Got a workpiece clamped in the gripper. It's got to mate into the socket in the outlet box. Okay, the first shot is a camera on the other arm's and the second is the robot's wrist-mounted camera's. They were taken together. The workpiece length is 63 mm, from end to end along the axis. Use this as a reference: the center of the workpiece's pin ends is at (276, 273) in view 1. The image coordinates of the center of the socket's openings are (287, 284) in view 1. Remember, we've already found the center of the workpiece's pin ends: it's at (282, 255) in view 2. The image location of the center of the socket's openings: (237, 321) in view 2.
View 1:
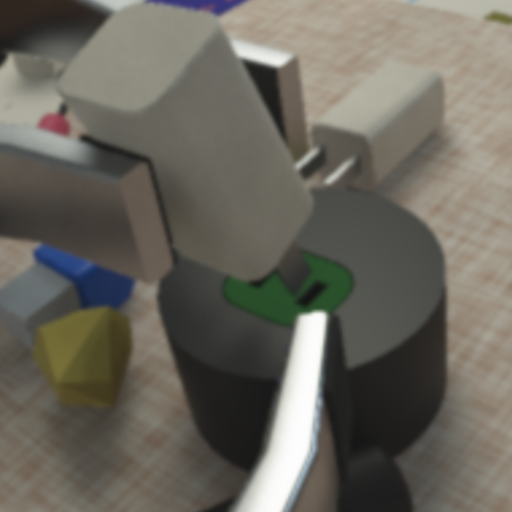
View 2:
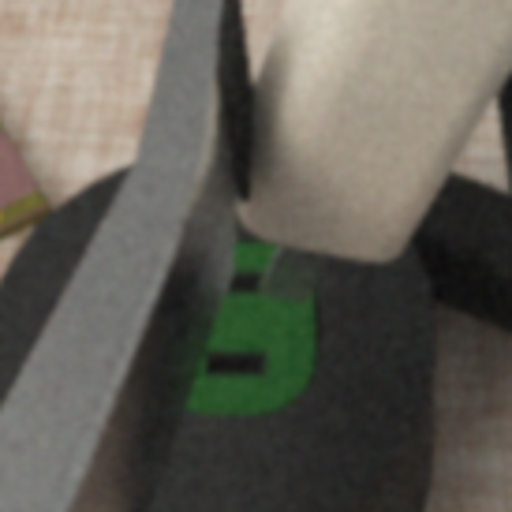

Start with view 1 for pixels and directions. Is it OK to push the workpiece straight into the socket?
Not yet. Tilt the workpiece's top 14° right and 14° away from the camera, pivoting on its tip. Shift the workpiece 1.9 mm right and 7.8 mm away from the camera. Then push it straight in.
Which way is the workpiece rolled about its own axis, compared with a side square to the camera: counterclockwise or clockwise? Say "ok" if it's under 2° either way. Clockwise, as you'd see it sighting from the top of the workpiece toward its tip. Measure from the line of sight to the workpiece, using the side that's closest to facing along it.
Counterclockwise
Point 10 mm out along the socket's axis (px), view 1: (281, 247)
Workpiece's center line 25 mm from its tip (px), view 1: (229, 200)
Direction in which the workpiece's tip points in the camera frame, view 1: [0.29, 0.45, 0.84]
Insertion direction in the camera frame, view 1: [0.10, 0.70, 0.71]
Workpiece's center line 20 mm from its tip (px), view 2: (326, 165)
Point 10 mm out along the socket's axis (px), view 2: (230, 280)
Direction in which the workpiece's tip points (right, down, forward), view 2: [-0.22, 0.68, 0.70]
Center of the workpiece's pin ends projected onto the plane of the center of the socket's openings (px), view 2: (288, 295)
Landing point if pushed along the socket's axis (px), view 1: (283, 309)
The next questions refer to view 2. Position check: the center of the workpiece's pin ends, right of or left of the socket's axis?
Right
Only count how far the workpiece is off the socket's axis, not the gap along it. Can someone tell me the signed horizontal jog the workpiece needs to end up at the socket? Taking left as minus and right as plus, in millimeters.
-7.4 mm
